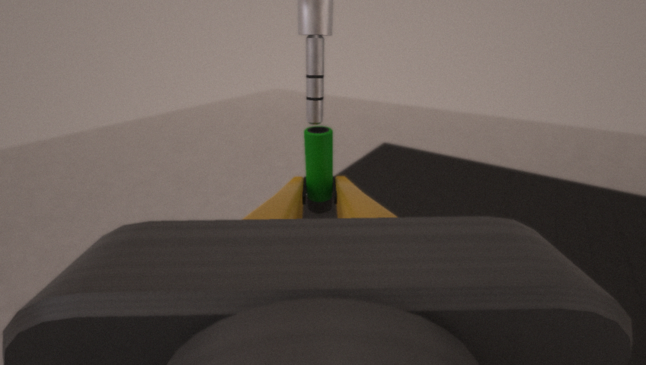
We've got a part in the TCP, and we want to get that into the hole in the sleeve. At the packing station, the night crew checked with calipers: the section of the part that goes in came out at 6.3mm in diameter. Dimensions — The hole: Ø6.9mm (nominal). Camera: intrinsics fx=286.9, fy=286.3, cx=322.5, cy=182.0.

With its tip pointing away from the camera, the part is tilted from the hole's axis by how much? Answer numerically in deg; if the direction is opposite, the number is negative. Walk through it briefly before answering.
If it were straight, the part would be seen about 73° from end-on
It's seen about 76° from end-on
Its tail end leans 76 - 73 = 3° away from the camera, so its tip points towards the camera
So: -3

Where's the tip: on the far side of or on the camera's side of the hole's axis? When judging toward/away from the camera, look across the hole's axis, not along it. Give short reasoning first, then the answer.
Tip at [314, 123], hole at [318, 129]
Gap along the axis ≈ 4.6 mm
Pushed straight in, it lands at [315, 134]
Its miss has a component of 4.8 px towards the camera
Scale that way ≈ 0.81 px/mm
Offset = 4.8 / 0.81 = 5.9 mm
So: Camera's side
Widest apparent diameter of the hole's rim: 17 px
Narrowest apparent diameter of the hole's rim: 5 px
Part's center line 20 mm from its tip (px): [315, 67]
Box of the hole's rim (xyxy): [309, 127, 326, 132]
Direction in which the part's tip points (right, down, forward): [-0.02, 0.90, 0.43]
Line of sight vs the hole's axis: 72°
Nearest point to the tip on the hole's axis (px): [317, 118]
